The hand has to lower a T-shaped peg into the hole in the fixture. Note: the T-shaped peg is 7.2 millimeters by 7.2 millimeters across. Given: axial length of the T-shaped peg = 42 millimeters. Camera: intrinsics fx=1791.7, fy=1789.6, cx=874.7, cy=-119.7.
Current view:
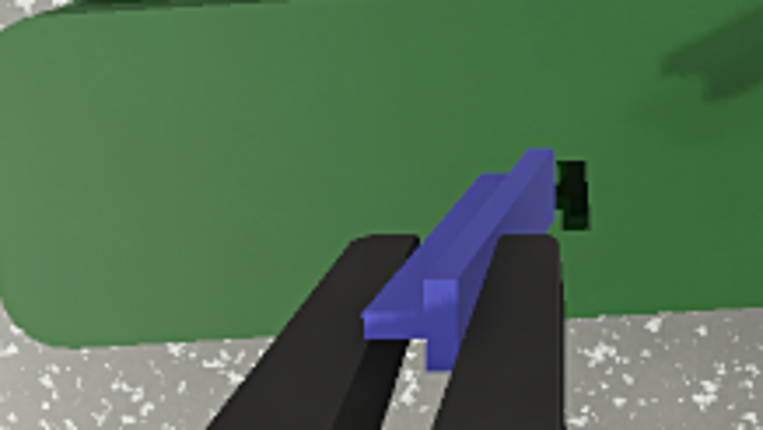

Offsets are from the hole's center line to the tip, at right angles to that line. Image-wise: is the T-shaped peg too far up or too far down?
Too far up
